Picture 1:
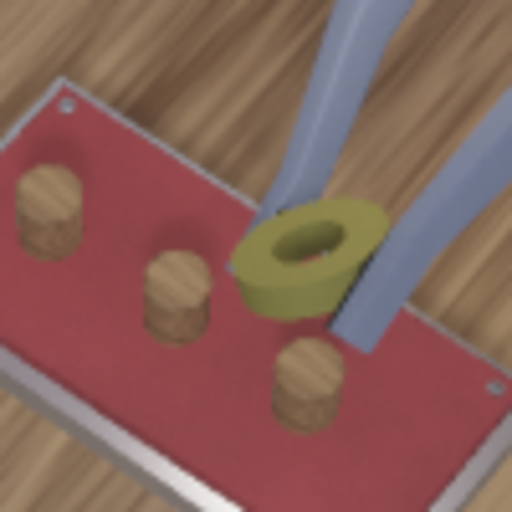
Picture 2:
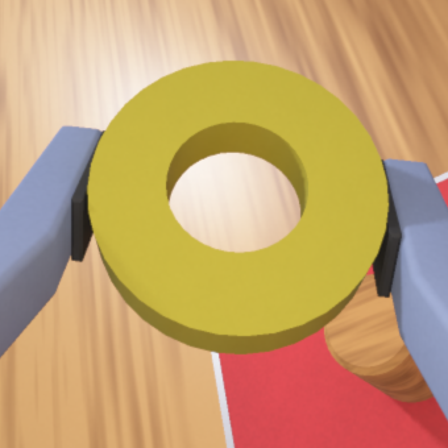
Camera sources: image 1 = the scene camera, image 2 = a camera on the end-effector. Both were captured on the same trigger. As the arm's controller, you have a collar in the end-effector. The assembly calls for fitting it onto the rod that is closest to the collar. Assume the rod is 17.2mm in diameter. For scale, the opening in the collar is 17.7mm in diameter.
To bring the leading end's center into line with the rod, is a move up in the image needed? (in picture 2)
No
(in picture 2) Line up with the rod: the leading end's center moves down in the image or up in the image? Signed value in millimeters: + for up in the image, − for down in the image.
-1.2
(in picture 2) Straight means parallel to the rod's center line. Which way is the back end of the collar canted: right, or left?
It's canted right.
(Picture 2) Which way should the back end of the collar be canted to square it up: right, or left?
It should be canted left.
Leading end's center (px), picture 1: (318, 274)
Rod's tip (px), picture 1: (310, 366)
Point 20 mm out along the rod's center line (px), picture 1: (315, 324)
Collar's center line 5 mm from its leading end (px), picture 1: (313, 255)
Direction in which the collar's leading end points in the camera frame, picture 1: [0.30, 0.74, 0.60]
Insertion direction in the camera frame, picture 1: [0.00, 0.36, 0.93]
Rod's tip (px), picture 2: (367, 321)
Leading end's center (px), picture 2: (234, 211)
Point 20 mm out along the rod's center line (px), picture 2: (313, 280)
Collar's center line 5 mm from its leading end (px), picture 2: (235, 196)
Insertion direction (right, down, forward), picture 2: [0.56, 0.51, 0.65]
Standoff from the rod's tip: 43.2 mm
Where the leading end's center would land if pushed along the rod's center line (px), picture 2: (367, 314)
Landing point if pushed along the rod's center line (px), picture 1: (306, 368)
